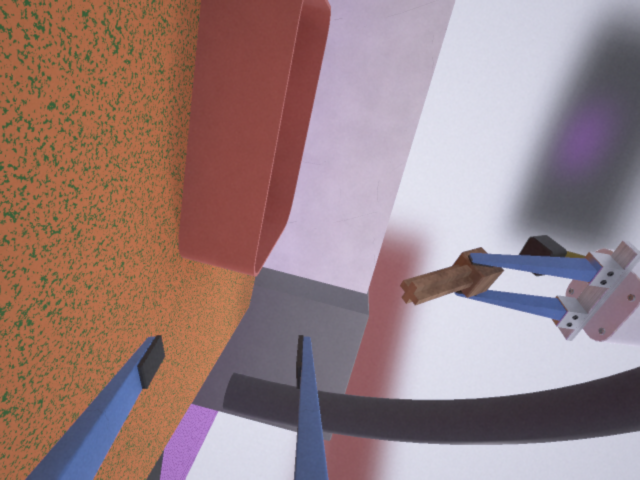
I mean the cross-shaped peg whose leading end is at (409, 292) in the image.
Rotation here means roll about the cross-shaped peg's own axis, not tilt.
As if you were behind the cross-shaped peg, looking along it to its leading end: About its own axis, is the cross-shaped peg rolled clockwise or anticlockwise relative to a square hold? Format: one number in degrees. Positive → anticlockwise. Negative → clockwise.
8.9

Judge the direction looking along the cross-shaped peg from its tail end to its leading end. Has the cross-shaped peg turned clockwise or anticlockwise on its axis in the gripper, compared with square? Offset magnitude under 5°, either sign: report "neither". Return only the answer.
anticlockwise

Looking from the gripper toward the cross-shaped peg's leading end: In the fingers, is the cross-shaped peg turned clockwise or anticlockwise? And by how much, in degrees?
anticlockwise, 8.9°
